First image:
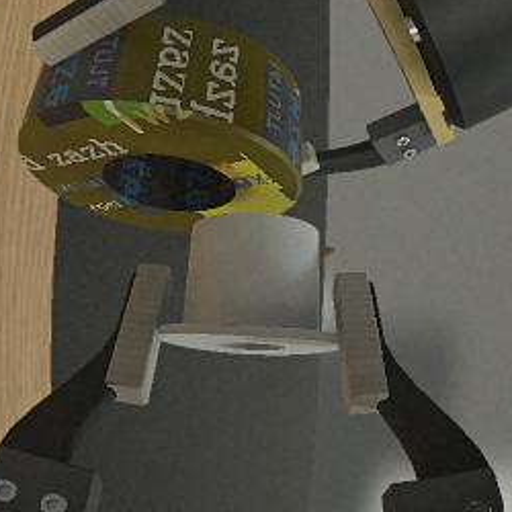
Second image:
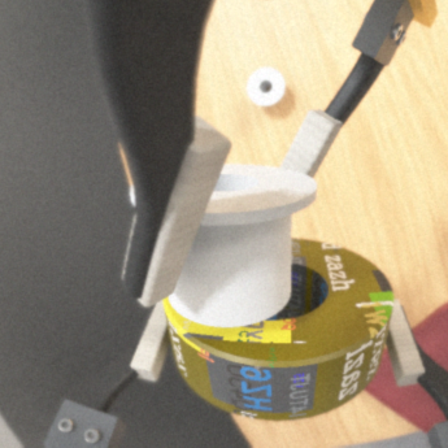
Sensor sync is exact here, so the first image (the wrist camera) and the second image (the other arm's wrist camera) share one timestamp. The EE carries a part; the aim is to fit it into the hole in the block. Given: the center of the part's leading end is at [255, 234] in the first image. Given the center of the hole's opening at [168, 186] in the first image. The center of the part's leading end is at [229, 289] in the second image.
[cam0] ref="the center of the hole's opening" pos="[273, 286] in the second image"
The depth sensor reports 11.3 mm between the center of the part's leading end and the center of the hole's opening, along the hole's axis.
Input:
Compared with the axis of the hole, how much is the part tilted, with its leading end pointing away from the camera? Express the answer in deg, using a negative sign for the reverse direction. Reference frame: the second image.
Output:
-1
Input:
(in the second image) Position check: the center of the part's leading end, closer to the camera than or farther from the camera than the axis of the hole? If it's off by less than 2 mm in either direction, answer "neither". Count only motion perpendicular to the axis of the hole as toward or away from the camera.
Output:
Closer
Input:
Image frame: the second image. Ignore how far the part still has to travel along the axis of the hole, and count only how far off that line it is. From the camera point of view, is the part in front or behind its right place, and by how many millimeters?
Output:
In front, 17.8 mm
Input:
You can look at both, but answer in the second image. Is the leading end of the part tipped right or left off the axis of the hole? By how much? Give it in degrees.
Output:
0 degrees
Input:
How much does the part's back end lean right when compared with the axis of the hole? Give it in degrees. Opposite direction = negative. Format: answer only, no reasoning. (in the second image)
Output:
0
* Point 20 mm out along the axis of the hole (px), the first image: [158, 265]
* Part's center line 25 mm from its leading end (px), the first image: [249, 342]
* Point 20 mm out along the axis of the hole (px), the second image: [273, 225]
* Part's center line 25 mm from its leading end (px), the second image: [223, 185]
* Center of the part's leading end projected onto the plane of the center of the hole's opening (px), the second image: [232, 325]
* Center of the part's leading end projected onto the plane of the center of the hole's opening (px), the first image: [257, 189]
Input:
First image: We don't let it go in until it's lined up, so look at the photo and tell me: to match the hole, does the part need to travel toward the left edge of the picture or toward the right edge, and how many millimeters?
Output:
Toward the left edge, 21.0 mm
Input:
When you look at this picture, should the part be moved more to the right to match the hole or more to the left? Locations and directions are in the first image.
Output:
left
